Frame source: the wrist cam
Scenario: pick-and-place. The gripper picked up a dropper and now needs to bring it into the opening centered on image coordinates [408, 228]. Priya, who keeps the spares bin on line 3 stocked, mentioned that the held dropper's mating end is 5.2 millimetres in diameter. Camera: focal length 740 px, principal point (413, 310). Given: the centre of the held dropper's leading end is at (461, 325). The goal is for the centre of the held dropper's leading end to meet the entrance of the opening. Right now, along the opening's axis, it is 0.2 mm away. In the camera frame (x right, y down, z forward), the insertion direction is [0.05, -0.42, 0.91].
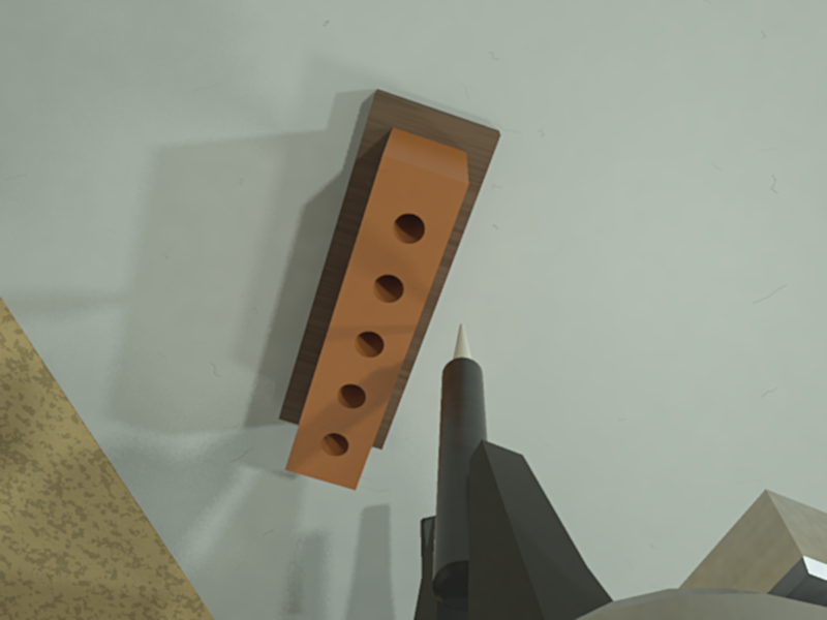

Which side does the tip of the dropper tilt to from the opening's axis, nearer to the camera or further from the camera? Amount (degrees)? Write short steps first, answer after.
Tip at (461, 325)
50 mm back along its center line: (463, 434)
If it were straight, that would be at (465, 447)
The difference has a component of 12.3 px nearer to the camera
At about 4.62 px/mm, that's 12.3 / 4.62 = 2.7 mm
Its tail end leans asin(2.7 / 50) = 3° that way, so its tip points further from the camera
Final answer: 3 degrees further

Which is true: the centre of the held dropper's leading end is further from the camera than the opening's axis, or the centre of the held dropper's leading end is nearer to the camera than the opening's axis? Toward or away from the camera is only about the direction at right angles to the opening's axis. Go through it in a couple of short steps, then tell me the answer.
Tip at (461, 325), opening at (408, 228)
Gap along the axis ≈ 0.2 mm
Pushed straight in, it lands at (461, 325)
Its miss has a component of 93.8 px further from the camera
Scale that way ≈ 3.92 px/mm
Offset = 93.8 / 3.92 = 23.9 mm
Final answer: Further

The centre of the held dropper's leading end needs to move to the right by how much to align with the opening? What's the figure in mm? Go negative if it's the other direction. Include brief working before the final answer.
Tip at (461, 325), opening at (408, 228)
Gap along the axis ≈ 0.2 mm
Pushed straight in, it lands at (461, 325)
Its miss has a component of 57.5 px to the right
Scale that way ≈ 4.24 px/mm
Offset = 57.5 / 4.24 = 13.6 mm
Final answer: -13.6

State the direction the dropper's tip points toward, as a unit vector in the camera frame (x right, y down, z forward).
[0.06, -0.37, 0.93]
